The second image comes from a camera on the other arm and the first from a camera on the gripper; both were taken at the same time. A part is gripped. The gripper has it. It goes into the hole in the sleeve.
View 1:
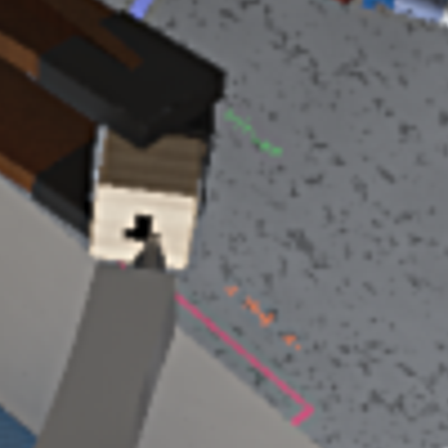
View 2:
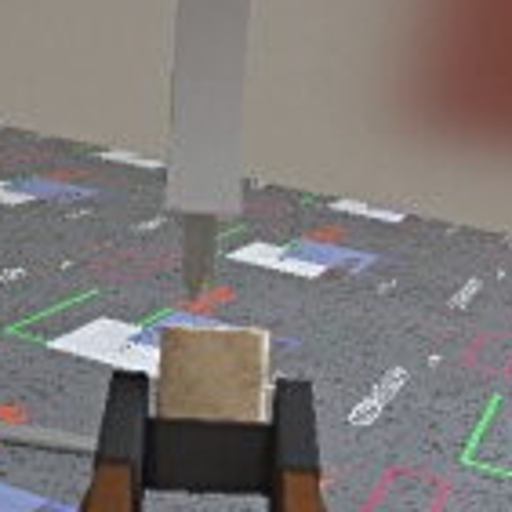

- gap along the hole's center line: 6.2 mm
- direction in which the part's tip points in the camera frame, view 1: [0.23, -0.75, 0.62]
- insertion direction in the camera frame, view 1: [0.11, -0.77, 0.62]
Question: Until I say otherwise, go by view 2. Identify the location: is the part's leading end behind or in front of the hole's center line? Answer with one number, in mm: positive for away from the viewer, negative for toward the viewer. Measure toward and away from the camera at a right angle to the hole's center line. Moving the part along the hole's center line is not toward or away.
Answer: 2.0
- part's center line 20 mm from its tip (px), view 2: (202, 167)
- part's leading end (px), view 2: (195, 295)
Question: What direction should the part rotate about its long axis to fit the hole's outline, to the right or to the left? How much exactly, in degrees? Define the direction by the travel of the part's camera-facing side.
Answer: Unclear from this view: somewhere between 17 deg left and 17 deg right. I'd look again from closer, or from another side.
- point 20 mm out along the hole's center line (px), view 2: (221, 206)
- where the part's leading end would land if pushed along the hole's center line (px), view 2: (193, 334)
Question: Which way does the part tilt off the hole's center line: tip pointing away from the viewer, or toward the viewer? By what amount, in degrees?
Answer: 7 deg away
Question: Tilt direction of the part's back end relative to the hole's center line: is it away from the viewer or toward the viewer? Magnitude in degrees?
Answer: 7 deg toward
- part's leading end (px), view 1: (154, 241)
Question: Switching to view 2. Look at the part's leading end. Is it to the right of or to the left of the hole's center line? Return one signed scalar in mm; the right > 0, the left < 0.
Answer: -3.2
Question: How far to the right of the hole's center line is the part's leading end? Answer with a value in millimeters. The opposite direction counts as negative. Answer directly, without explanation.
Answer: -3.2
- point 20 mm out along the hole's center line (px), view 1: (131, 319)
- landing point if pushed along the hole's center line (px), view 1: (157, 214)
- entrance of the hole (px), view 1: (142, 228)
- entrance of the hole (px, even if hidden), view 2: (214, 334)
